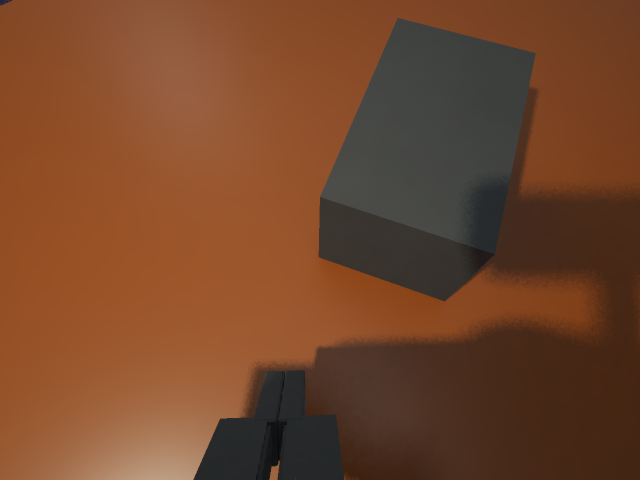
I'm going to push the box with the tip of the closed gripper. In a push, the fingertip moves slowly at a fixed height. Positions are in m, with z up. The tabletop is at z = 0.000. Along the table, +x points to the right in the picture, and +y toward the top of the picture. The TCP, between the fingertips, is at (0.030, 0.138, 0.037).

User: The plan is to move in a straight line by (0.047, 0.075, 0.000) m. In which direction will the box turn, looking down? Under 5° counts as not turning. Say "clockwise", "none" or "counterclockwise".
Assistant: none

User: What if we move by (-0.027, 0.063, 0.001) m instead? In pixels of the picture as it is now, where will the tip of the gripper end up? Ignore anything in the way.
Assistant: (226, 226)

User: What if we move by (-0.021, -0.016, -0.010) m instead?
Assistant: (227, 438)

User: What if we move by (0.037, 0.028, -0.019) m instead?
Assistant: (377, 321)

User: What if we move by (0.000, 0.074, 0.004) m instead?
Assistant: (291, 202)
